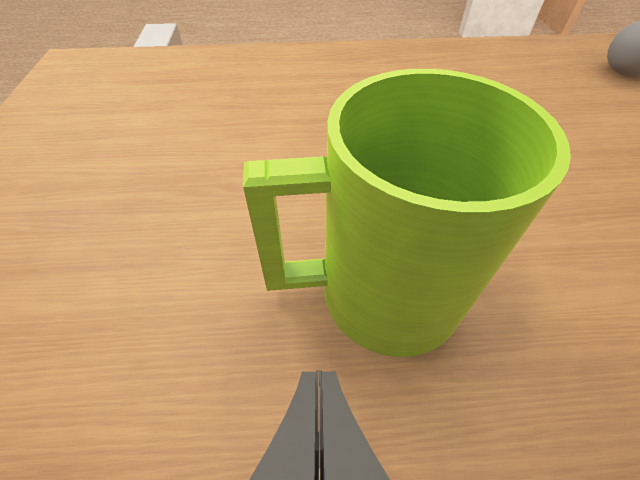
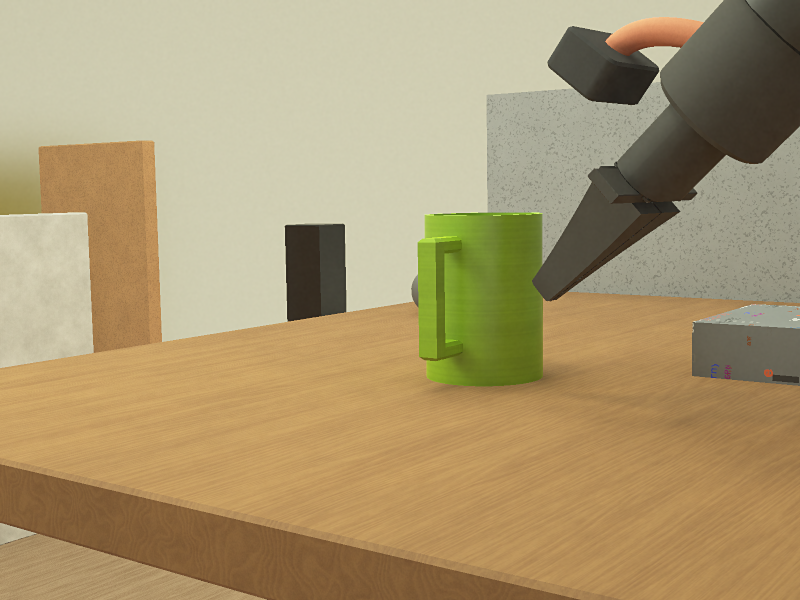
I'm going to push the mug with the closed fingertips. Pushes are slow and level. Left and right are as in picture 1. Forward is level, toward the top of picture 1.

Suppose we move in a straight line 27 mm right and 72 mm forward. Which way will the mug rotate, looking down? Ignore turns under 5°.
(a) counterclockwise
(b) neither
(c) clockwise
c

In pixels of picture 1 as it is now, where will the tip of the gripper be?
(386, 206)

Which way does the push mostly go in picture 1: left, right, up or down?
up

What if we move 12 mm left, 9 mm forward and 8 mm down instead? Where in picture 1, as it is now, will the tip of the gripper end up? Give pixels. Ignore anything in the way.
(281, 371)

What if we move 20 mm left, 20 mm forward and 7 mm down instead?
(258, 334)

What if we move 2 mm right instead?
(325, 393)

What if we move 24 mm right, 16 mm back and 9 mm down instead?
(407, 465)
